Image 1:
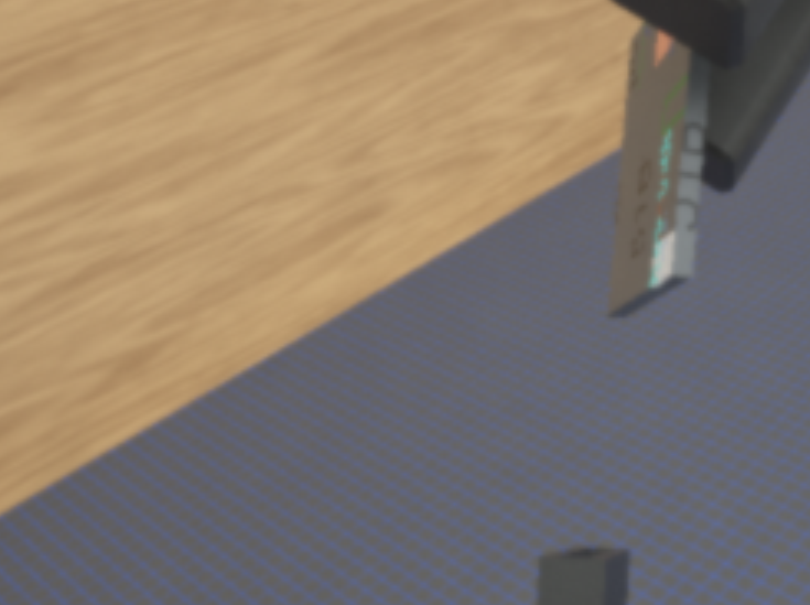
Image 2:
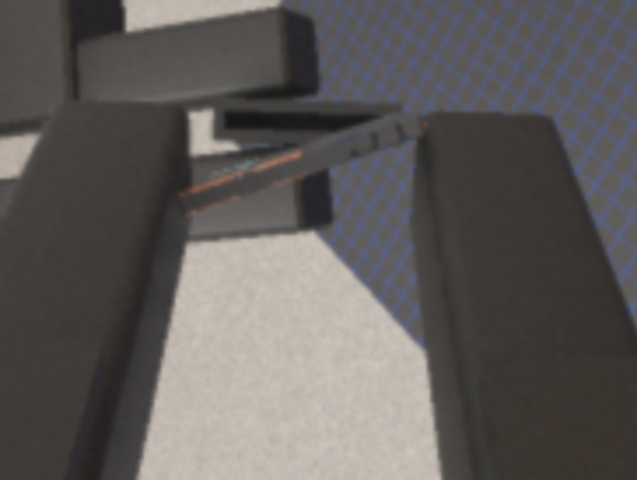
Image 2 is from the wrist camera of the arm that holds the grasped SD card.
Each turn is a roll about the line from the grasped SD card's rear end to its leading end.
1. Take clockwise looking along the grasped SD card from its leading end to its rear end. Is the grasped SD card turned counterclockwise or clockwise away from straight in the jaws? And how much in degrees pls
clockwise, 20°
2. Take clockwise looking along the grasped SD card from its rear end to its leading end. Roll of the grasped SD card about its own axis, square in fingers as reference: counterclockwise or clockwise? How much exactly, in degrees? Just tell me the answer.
counterclockwise, 20°
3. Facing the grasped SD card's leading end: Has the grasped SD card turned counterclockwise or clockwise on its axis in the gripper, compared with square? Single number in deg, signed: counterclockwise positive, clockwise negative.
-20
